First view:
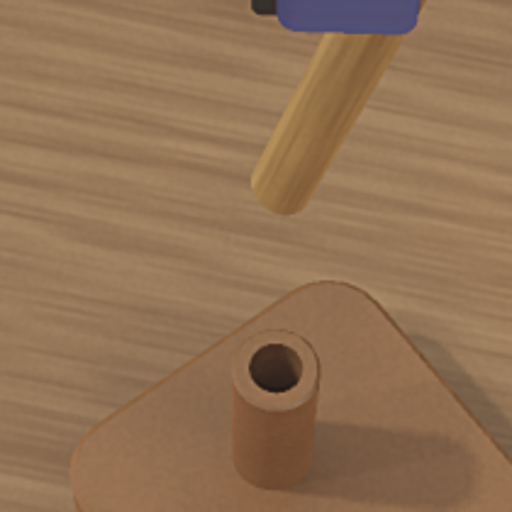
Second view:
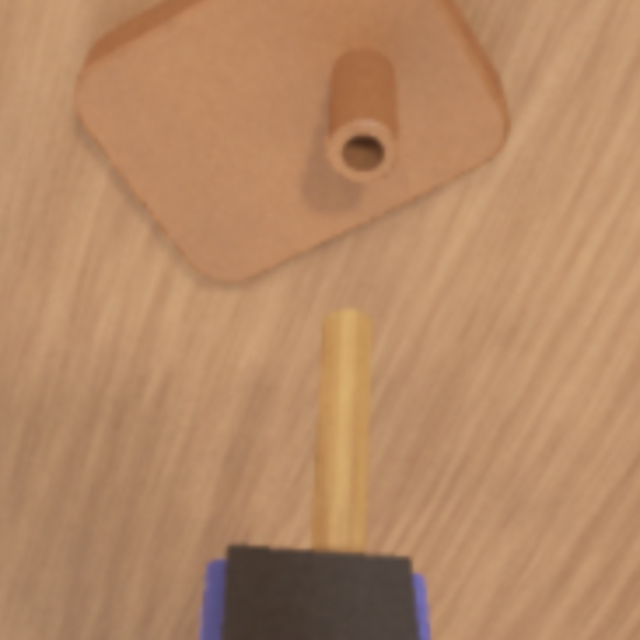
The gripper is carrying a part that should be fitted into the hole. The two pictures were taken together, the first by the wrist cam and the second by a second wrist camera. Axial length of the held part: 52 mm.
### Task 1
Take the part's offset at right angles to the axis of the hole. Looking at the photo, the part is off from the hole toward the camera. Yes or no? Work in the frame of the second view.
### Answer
Yes
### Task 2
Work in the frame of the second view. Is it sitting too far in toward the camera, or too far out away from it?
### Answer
Too far in toward the camera
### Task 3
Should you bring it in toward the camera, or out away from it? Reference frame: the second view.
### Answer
Out away from it
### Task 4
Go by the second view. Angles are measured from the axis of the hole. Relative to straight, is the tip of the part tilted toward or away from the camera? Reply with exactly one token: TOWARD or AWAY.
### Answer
TOWARD
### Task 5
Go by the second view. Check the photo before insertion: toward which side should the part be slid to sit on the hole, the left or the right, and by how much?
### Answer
The right, 1.7 mm
